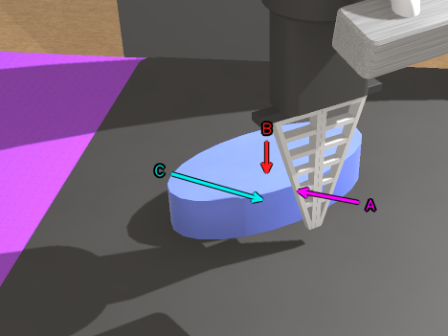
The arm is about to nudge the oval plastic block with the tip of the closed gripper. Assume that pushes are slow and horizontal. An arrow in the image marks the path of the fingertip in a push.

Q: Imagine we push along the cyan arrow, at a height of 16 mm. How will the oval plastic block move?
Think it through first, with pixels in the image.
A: The push goes from (172, 174) to (261, 199).
In the image, it goes mostly right.
The center of mass is at (269, 176).
The push's line passes below the center of mass.
Pushing right, below the center of mass, turns it counterclockwise.
Answer: It slides, and turns counterclockwise by about 25° (seen from above).
